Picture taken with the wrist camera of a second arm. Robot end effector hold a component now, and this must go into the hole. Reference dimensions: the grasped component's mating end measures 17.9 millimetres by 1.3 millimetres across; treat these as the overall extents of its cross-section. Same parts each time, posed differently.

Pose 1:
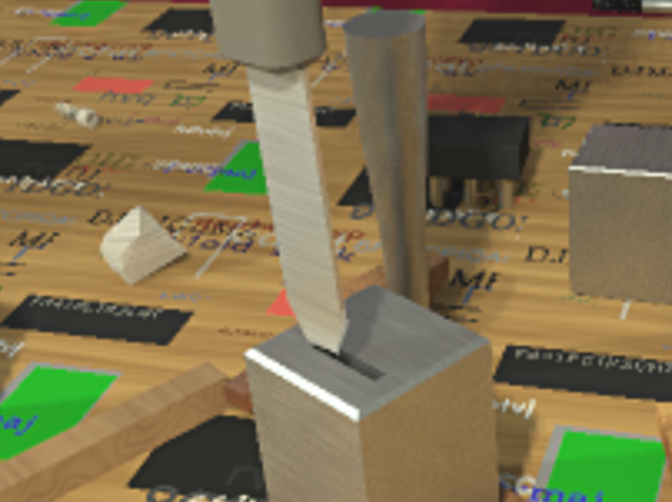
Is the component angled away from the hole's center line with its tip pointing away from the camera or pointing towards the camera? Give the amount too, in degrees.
Towards, 3°

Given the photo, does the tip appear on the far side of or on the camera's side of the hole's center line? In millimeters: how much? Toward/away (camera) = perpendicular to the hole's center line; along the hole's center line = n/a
Camera's side, 0.2 mm

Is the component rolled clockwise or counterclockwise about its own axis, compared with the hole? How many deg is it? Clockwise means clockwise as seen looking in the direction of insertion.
0°
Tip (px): (322, 345)

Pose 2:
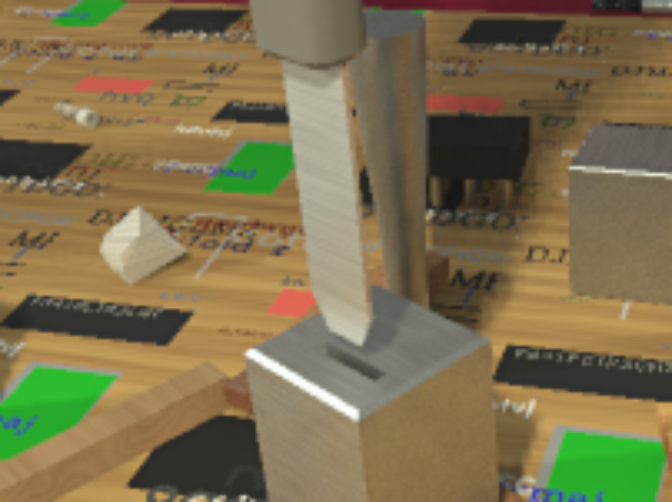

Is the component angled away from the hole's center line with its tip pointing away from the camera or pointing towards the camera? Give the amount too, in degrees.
0°

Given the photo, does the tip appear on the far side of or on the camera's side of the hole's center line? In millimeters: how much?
0.0 mm

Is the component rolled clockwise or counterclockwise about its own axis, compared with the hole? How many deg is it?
0°
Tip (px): (346, 337)

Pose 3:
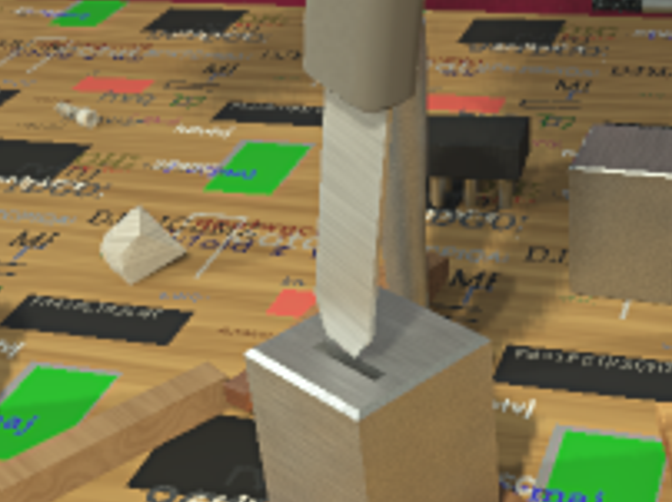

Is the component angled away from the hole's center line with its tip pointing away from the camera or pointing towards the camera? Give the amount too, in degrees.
Away, 9°

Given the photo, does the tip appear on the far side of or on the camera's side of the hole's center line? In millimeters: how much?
Far side, 2.0 mm

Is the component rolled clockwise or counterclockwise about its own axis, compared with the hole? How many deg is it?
Clockwise, 3°
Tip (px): (341, 345)

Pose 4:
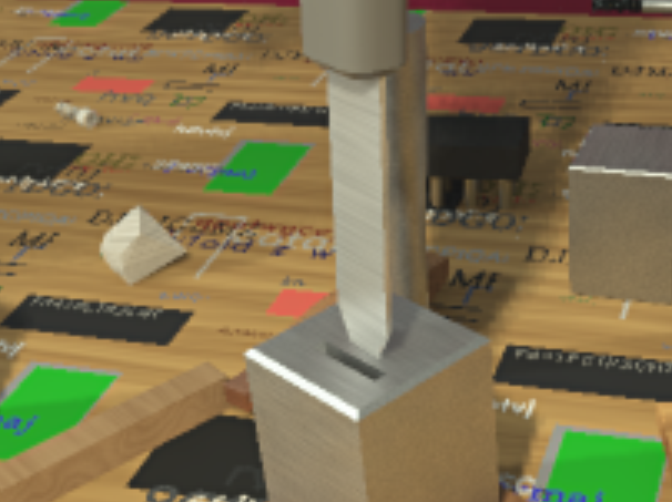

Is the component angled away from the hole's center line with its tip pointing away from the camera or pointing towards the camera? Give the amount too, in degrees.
Towards, 3°

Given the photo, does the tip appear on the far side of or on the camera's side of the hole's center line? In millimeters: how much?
Far side, 3.0 mm

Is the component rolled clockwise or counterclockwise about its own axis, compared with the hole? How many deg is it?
Clockwise, 6°
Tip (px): (365, 349)

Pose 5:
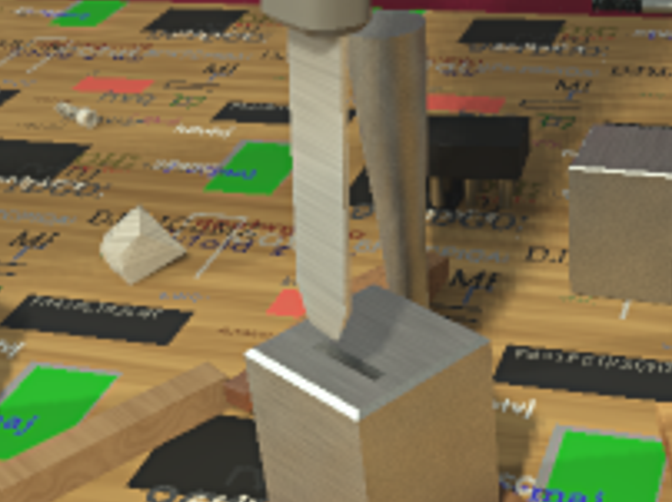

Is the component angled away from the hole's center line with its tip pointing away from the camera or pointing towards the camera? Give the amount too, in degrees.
Towards, 4°

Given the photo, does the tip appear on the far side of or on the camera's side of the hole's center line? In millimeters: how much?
Camera's side, 8.2 mm

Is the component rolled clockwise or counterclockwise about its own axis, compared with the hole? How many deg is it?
Clockwise, 7°
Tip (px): (323, 331)

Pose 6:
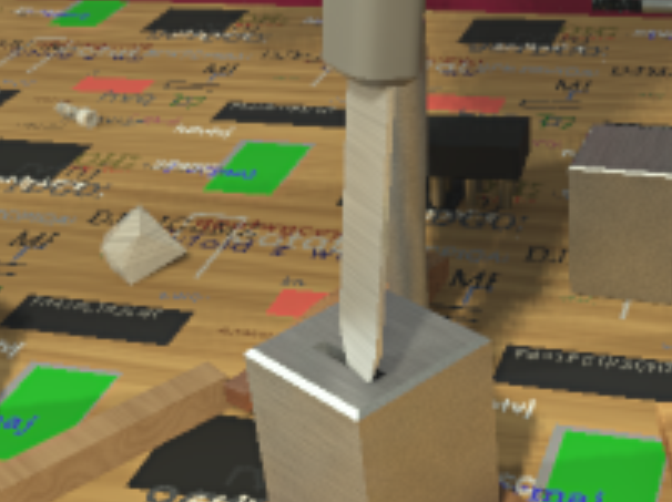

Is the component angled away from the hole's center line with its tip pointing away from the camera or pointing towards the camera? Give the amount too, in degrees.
Towards, 7°

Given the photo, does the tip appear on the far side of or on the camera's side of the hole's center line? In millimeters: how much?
Camera's side, 6.7 mm

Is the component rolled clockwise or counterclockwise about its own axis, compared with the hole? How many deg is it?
Clockwise, 16°
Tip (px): (358, 373)
